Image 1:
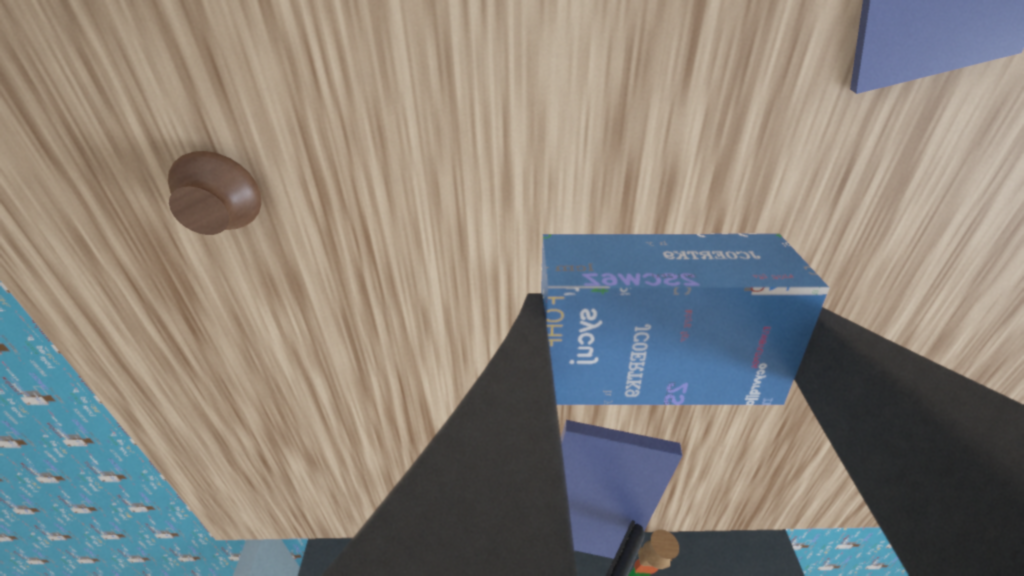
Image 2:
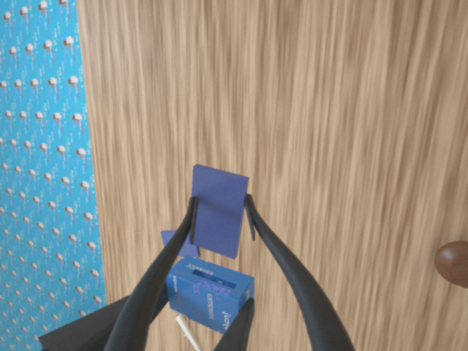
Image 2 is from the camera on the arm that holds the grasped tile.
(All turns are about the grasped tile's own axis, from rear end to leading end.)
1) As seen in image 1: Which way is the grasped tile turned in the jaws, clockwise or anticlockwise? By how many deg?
anticlockwise, 25 degrees
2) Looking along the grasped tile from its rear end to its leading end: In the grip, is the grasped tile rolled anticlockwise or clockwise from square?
clockwise
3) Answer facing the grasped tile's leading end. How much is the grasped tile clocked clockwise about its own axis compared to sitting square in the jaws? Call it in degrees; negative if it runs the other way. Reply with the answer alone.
-25
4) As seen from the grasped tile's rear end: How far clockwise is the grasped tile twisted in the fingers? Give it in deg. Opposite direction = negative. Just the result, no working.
25
